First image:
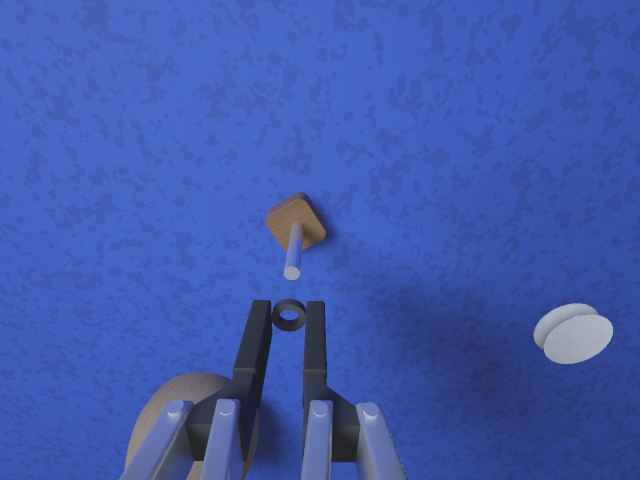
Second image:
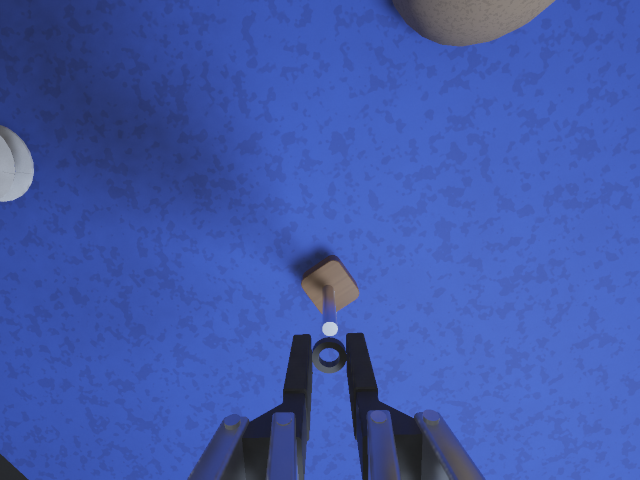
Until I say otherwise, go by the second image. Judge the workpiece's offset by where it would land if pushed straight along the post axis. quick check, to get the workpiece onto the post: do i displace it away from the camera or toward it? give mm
away from the camera, 2.8 mm
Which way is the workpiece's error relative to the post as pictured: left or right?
Left
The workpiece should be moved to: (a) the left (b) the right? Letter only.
b
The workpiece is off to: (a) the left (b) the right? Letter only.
a
